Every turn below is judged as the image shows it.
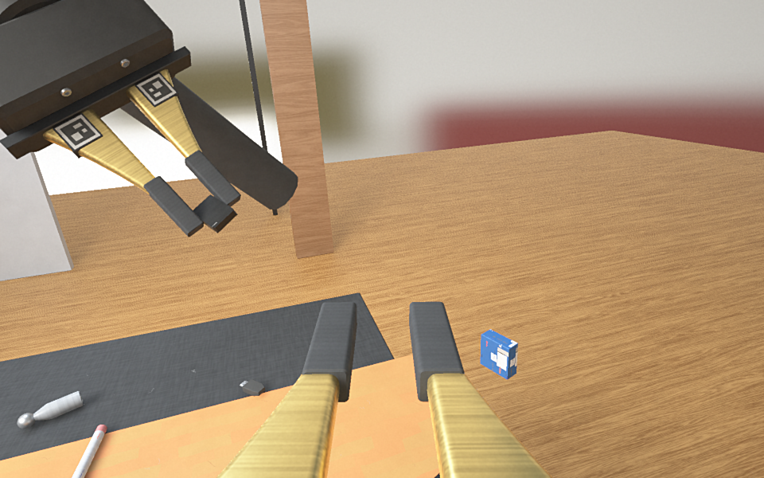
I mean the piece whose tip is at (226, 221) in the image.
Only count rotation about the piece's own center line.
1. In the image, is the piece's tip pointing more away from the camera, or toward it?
toward
